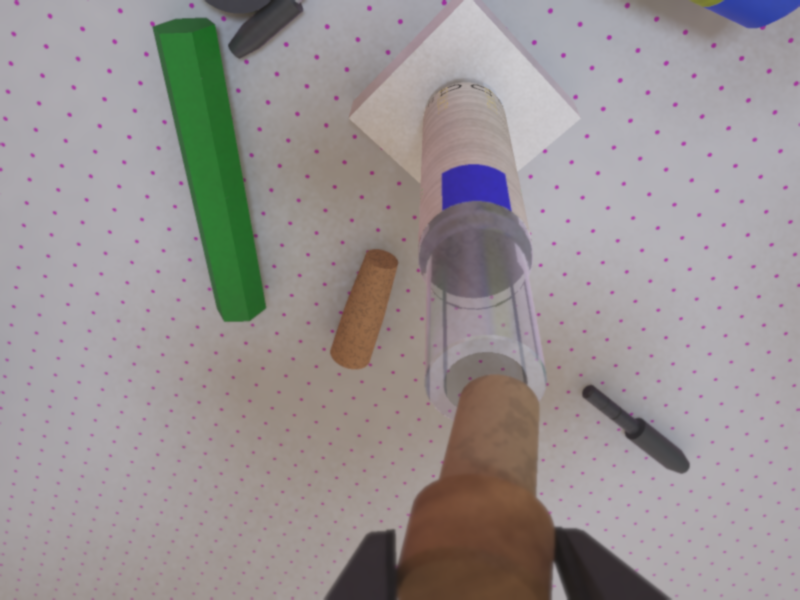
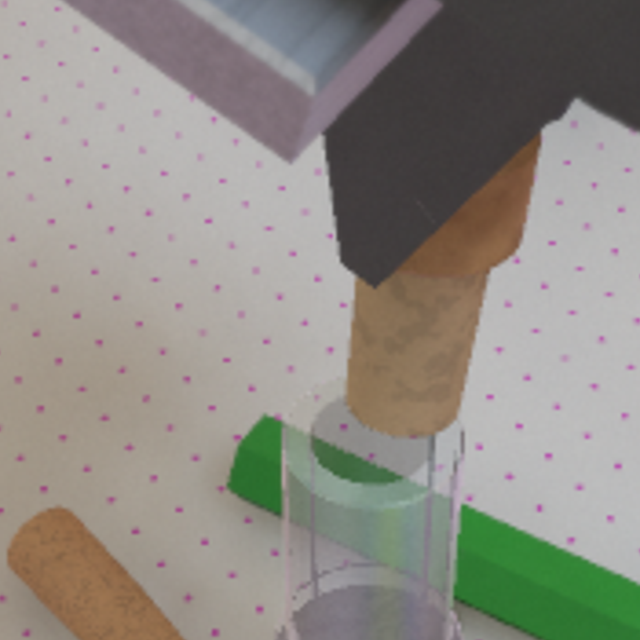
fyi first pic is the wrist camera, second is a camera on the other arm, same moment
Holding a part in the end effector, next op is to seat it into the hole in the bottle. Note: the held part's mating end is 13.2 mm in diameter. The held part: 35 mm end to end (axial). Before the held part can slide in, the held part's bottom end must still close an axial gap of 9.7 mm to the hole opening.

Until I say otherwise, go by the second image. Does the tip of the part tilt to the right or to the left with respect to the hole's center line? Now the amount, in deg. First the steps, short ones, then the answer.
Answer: Tip at x=402, y=400
20 mm back along its center line: x=426, y=244
If it were straight, that would be at x=407, y=261
The difference has a component of 18.5 px to the right
At about 10.16 px/mm, that's 18.5 / 10.16 = 1.8 mm
Its rear end leans asin(1.8 / 20) = 5° that way, so its tip points to the left
So: left, 5°
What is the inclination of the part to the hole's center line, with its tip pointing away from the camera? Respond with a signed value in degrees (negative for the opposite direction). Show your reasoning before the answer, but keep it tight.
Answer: If it were straight, the part would be seen about 43° from end-on
It's seen about 51° from end-on
Its rear end leans 51 - 43 = 8° further from the camera, so its tip points nearer to the camera
So: -8
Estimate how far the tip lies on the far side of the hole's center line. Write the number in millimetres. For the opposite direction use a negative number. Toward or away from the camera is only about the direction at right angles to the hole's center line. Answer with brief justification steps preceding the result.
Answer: The second image: tip at x=402, y=400, hole at x=372, y=436
The first image: tip at x=499, y=405, hole at x=485, y=384
Let g be the gap along the axis, d the offset away from the second image's camera, and s the offset to the right in the second image
s ≈ 3.1 mm
In the second image it looks 3.9 mm out along the axis: 0.67 g + 0.74 d - 0.01 s = 3.9
In the first image it looks 1.8 mm across the axis (right is positive): -0.91 d - 0.41 s = 1.8
Solving: g = 9.6 mm, d = -3.4 mm
So: -3.4
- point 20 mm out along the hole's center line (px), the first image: x=492, y=476
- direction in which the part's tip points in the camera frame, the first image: [0.21, -0.56, 0.80]
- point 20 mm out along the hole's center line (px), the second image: x=375, y=307
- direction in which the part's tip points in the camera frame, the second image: [-0.08, 0.74, 0.67]
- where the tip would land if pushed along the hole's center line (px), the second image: x=400, y=460
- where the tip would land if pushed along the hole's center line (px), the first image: x=495, y=364
